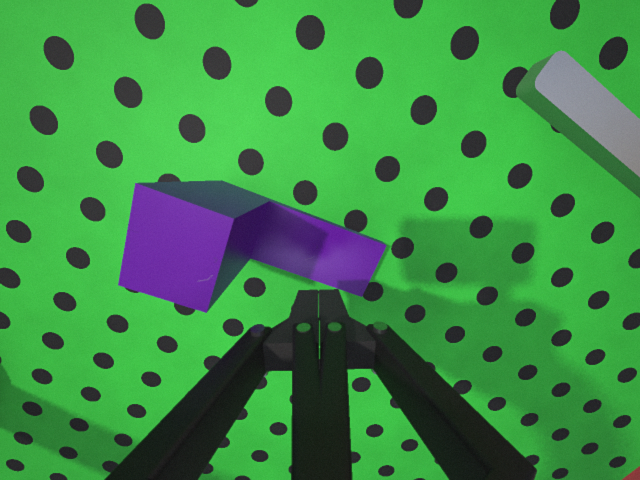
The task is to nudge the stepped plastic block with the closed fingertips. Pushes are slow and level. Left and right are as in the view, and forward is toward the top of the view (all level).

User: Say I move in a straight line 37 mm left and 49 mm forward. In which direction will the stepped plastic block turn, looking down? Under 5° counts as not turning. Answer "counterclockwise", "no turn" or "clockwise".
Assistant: counterclockwise

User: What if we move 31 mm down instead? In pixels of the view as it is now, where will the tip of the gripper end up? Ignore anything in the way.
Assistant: (318, 273)

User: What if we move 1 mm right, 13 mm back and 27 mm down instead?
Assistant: (319, 295)

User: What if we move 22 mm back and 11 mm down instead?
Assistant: (318, 325)
